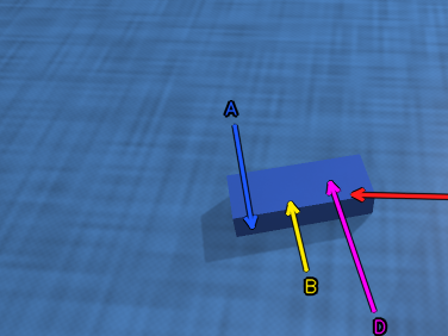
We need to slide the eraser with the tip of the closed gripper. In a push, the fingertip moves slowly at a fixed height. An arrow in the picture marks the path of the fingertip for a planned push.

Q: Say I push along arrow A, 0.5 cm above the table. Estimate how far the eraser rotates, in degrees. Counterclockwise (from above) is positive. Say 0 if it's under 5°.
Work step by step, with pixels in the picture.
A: The push goes from (234, 126) to (252, 226).
In the picture, it goes mostly down.
The center of mass is at (299, 194).
The push's line passes left of the center of mass.
Pushing down, left of the center of mass, turns it counterclockwise.
Answer: 51
